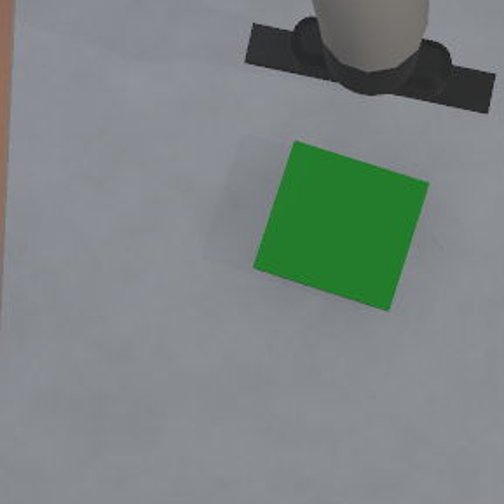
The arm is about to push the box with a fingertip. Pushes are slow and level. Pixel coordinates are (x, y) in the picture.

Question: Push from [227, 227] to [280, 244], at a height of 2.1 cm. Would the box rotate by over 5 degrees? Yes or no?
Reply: Yes
